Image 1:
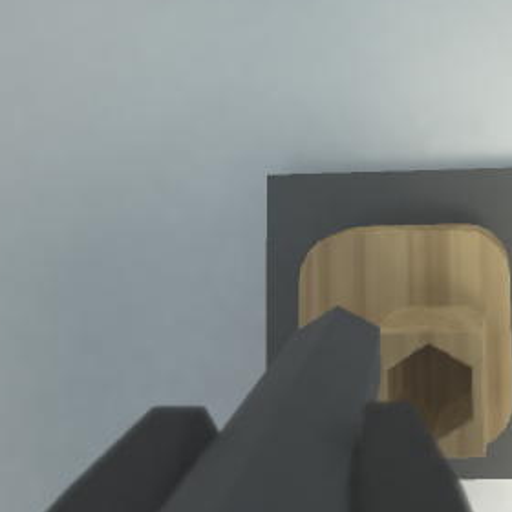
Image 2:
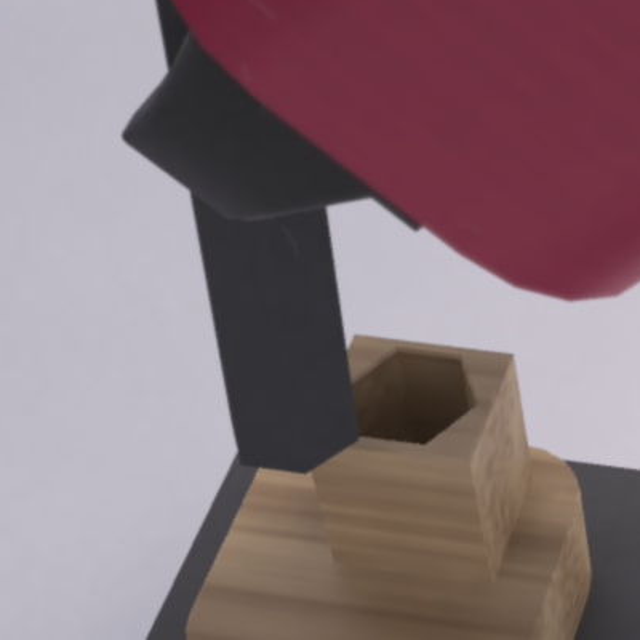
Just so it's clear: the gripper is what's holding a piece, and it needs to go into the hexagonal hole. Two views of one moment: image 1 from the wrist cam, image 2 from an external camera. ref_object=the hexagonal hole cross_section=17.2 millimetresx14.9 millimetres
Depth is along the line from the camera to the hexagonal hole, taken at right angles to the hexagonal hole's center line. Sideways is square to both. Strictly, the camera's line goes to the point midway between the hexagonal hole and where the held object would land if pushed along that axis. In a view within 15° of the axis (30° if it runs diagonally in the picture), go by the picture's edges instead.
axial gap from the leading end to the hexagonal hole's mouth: 6.1 mm
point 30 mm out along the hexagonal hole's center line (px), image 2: [374, 219]
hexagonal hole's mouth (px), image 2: [410, 395]
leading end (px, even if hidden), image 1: [338, 353]
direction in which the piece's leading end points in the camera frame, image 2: [0.01, 0.82, 0.58]

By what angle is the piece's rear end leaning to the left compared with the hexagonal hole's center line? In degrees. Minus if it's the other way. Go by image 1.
-6.2
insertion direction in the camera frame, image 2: [0.04, 0.74, 0.67]
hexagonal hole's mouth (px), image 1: [429, 394]
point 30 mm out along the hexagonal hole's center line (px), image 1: [405, 466]
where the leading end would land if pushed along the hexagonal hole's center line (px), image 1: [346, 344]
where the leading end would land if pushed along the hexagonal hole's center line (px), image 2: [304, 471]
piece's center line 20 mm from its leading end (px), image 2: [274, 306]

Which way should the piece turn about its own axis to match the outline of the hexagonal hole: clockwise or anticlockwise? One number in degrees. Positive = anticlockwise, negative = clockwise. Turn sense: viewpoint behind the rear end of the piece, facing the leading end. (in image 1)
0.0
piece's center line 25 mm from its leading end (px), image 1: [318, 401]
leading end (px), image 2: [296, 438]

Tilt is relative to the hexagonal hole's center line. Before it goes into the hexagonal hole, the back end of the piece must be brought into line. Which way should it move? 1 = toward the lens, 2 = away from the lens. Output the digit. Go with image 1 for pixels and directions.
2

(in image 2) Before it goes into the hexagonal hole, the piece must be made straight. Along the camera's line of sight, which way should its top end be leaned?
Toward the camera

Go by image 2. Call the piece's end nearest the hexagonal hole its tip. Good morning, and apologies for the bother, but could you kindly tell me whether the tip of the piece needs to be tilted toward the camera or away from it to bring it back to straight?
Away
